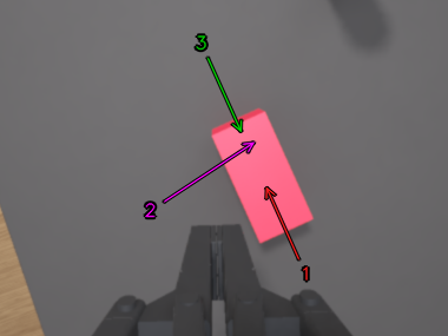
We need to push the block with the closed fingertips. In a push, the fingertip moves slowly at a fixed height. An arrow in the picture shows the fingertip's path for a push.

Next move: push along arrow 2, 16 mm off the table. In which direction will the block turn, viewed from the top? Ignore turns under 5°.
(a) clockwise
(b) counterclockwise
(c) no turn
a
